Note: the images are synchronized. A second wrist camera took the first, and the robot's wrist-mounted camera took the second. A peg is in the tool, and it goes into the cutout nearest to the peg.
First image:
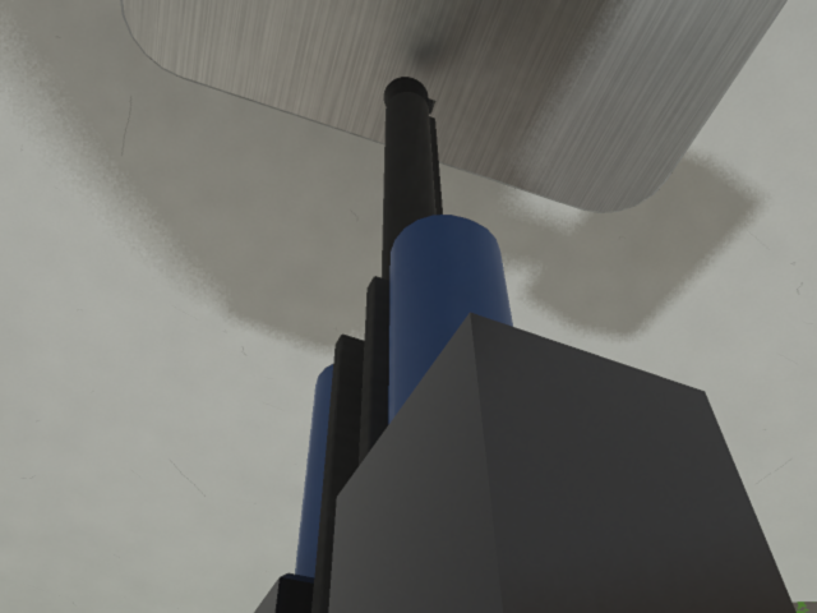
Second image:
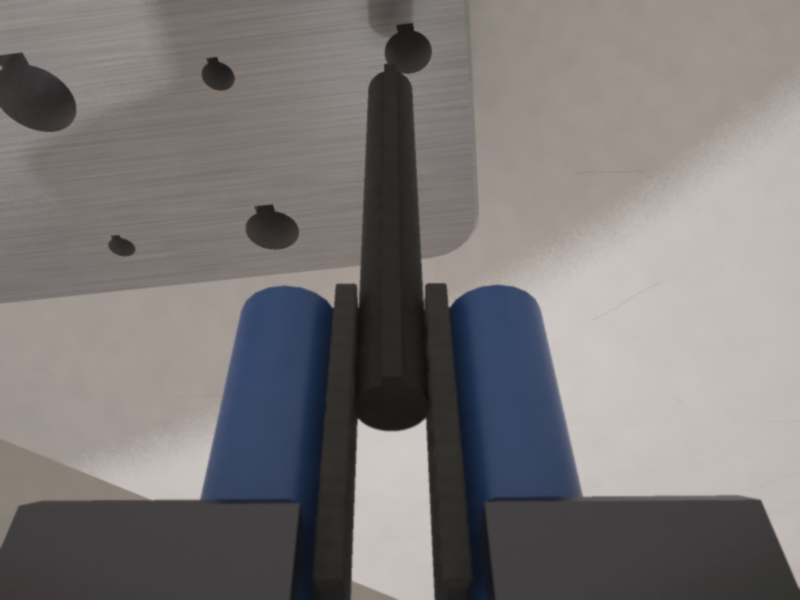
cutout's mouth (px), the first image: (406, 98)
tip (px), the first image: (407, 112)
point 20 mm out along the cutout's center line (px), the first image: (394, 154)
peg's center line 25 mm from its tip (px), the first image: (409, 199)
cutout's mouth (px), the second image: (408, 52)
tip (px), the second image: (390, 91)
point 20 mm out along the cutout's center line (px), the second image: (413, 121)
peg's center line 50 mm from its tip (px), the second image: (391, 308)
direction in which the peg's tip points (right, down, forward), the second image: [-0.01, -0.68, 0.73]
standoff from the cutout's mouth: 11.5 mm
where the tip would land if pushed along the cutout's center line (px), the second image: (388, 53)
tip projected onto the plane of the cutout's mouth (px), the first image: (412, 82)

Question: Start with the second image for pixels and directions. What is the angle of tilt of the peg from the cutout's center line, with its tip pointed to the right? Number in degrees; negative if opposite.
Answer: 1

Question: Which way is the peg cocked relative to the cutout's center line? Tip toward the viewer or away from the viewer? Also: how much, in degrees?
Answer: away, 6°

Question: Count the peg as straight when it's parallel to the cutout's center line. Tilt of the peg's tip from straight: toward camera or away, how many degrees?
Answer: Away, 6°

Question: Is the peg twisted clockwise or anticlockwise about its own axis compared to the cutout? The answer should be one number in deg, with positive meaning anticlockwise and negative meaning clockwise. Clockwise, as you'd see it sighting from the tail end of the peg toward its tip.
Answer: -7

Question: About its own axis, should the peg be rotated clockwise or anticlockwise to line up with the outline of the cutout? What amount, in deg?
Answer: anticlockwise, 7°

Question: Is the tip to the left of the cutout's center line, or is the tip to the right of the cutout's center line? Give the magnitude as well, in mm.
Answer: left, 3.3 mm

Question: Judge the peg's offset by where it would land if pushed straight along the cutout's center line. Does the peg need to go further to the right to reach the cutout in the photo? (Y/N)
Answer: Y

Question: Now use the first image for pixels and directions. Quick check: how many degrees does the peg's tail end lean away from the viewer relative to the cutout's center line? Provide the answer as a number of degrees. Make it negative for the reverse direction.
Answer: 0
